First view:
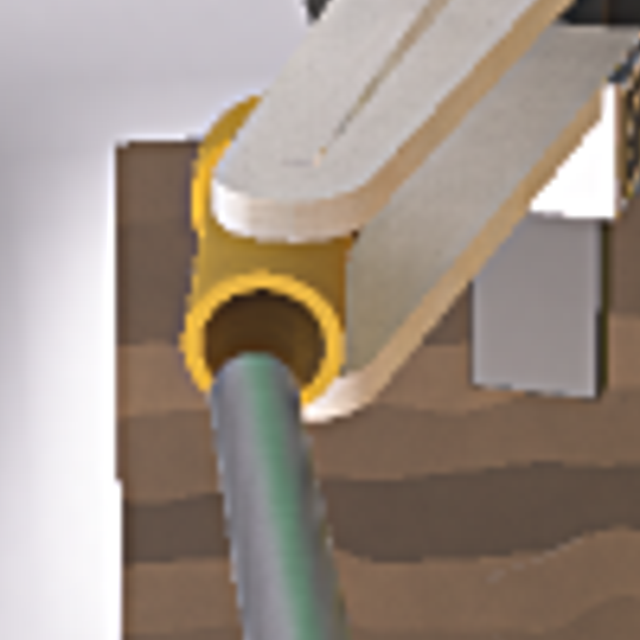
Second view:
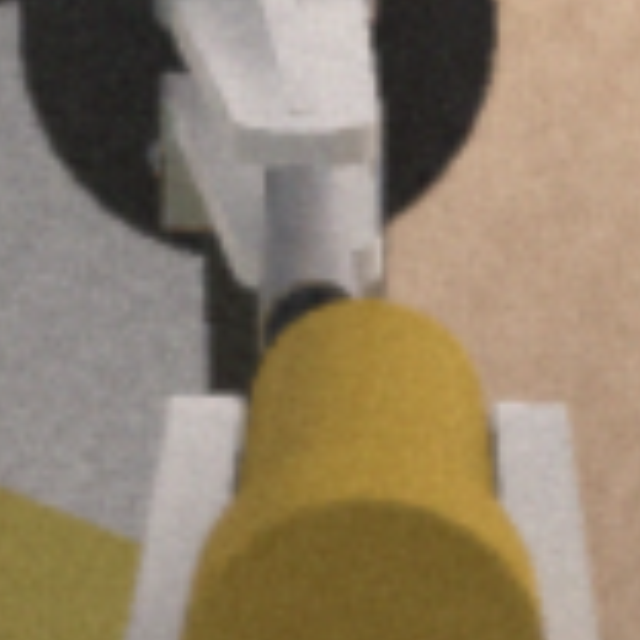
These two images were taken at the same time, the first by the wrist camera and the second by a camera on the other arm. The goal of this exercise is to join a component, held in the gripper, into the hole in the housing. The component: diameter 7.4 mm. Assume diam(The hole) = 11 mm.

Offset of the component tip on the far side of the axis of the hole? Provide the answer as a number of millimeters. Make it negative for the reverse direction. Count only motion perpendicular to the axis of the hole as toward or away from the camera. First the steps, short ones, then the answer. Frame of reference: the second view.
The second view: tip at (312, 333), hole at (367, 410)
The first view: tip at (254, 395), hole at (263, 346)
Let g be the gap along the axis, d the offset away from the second view's camera, and s the offset to the right in the second view
s ≈ -3.7 mm
In the second view it looks 5.0 mm out along the axis: 0.31 g - 0.95 d - 0.04 s = 5.0
In the first view it looks 4.1 mm out along the axis: 0.44 g - 0.16 d + 0.88 s = 4.1
Solving: g = 16.9 mm, d = 0.4 mm
Answer: 0.4
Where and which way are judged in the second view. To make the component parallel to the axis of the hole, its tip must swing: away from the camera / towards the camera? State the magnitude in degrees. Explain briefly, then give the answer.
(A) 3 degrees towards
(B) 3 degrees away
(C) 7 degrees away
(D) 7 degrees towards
Tip at (312, 333)
50 mm back along its center line: (305, 241)
If it were straight, that would be at (328, 169)
The difference has a component of 71.8 px away from the camera
At about 11.37 px/mm, that's 71.8 / 11.37 = 6.3 mm
Its rear end leans asin(6.3 / 50) = 7° that way, so its tip points towards the camera
Answer: C
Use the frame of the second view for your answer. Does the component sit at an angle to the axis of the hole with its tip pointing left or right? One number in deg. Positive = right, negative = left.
2
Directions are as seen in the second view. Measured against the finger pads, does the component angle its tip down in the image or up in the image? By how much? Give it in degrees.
Up, 7 degrees
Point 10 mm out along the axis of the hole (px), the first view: (257, 398)
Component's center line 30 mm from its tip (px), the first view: (285, 569)
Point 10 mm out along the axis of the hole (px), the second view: (368, 362)
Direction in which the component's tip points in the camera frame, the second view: [0.03, 0.02, -1.00]
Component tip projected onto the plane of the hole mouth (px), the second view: (305, 412)
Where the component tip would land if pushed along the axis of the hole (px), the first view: (263, 307)
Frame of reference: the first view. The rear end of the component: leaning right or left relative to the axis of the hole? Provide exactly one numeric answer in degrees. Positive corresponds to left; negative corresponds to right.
-7
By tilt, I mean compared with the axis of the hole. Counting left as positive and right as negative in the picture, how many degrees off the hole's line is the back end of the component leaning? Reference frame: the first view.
-7°
